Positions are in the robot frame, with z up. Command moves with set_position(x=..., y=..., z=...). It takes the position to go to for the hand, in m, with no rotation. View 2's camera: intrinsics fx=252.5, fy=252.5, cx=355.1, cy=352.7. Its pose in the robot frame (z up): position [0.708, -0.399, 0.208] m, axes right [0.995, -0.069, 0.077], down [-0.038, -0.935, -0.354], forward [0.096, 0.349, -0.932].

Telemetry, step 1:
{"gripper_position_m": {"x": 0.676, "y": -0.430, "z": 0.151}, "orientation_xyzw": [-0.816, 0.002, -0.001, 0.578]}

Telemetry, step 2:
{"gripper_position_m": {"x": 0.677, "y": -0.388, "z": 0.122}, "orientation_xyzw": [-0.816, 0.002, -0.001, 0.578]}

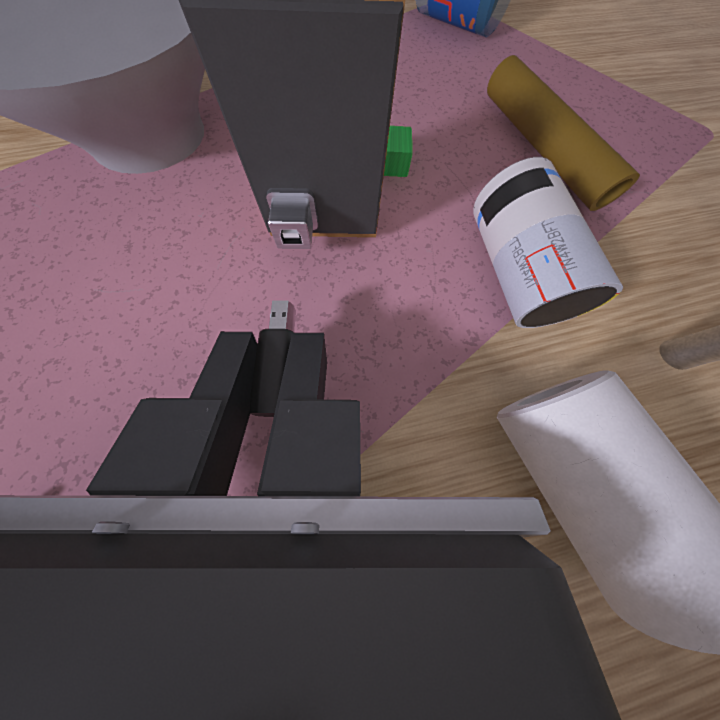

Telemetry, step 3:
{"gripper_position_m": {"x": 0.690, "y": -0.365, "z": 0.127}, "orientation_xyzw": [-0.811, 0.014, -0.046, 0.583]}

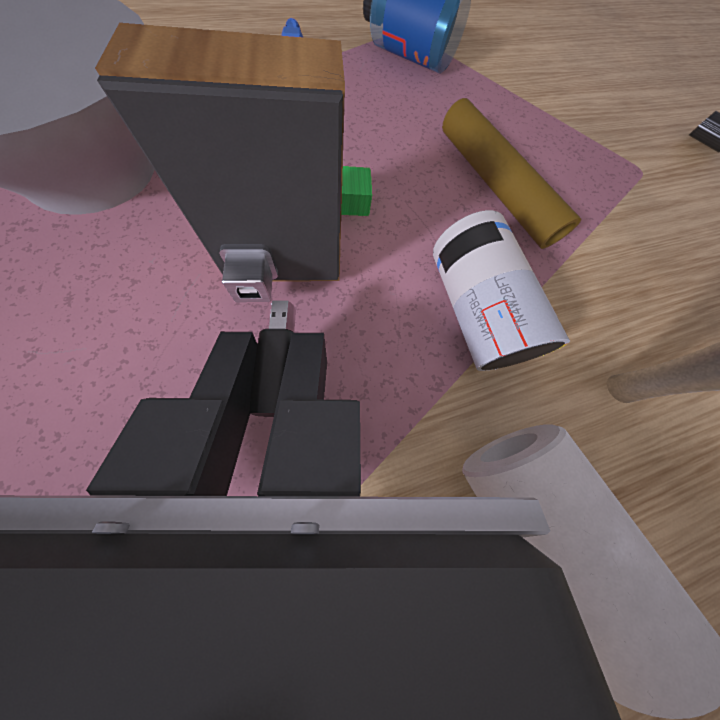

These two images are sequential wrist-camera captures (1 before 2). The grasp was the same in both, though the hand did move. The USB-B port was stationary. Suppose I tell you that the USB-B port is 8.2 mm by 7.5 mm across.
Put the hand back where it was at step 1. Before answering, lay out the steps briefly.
Now at {"x": 0.690, "y": -0.365, "z": 0.127}
Move by {"x": -0.014, "y": -0.065, "z": 0.024}
x: 0.690 - 0.014 = 0.676
y: -0.365 - 0.065 = -0.430
z: 0.127 + 0.024 = 0.151
Final answer: set_position(x=0.676, y=-0.430, z=0.151)
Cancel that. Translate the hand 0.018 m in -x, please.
set_position(x=0.672, y=-0.365, z=0.127)
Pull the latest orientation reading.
[-0.811, 0.014, -0.046, 0.583]
